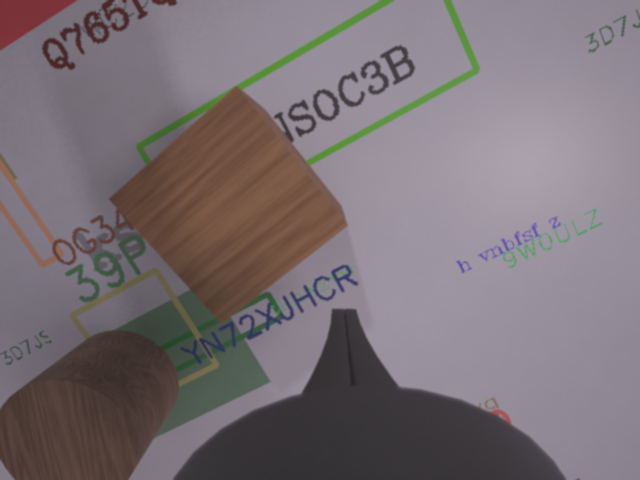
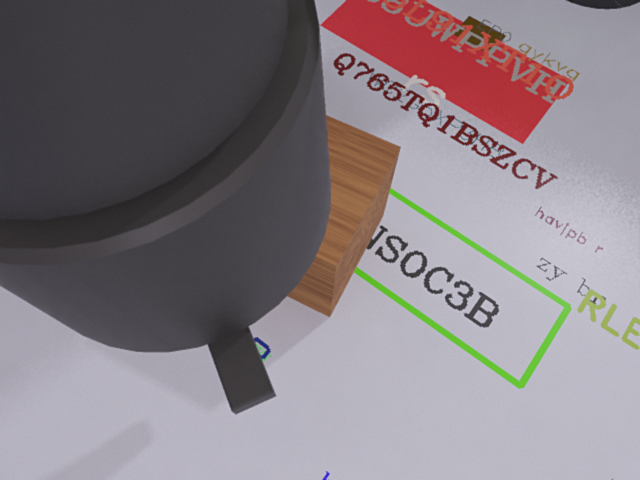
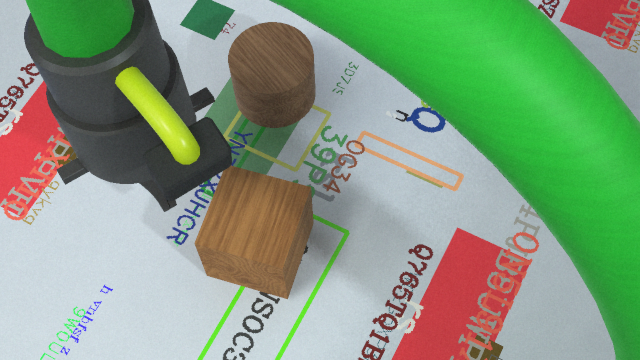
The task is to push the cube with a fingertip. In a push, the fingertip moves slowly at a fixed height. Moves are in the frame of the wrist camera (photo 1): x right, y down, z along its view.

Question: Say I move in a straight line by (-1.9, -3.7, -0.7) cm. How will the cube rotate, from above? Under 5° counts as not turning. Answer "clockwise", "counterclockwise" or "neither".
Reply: counterclockwise
